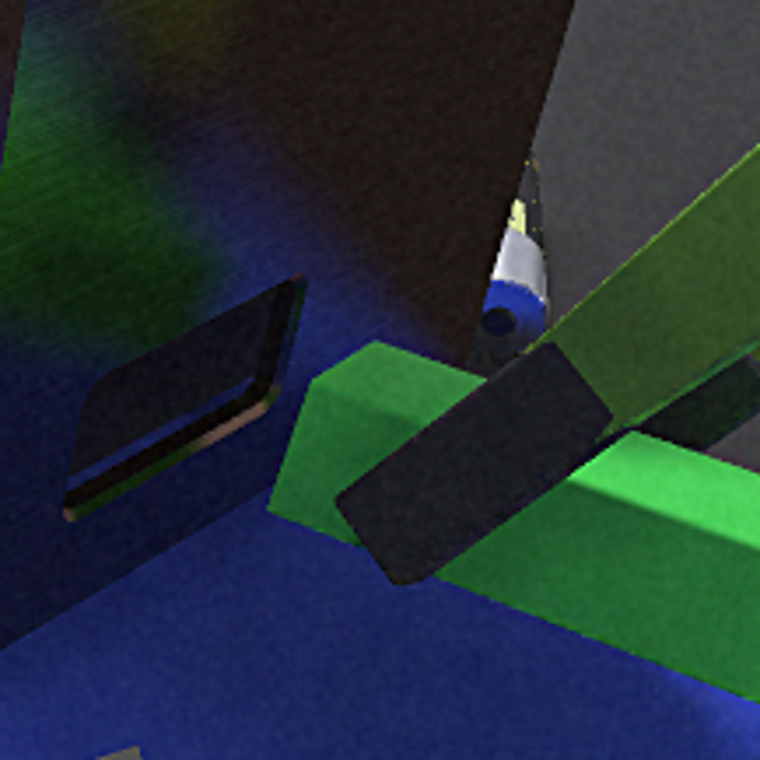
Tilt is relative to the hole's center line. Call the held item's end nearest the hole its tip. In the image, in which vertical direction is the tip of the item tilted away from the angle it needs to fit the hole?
Down
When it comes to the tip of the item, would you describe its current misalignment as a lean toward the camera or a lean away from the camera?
Toward
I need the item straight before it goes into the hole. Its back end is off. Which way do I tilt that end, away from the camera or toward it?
Toward the camera.
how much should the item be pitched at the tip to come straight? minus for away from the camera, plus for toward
-14°
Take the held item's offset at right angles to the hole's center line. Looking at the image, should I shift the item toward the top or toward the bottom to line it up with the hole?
Shift it toward the bottom of the image.
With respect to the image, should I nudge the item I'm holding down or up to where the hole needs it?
down
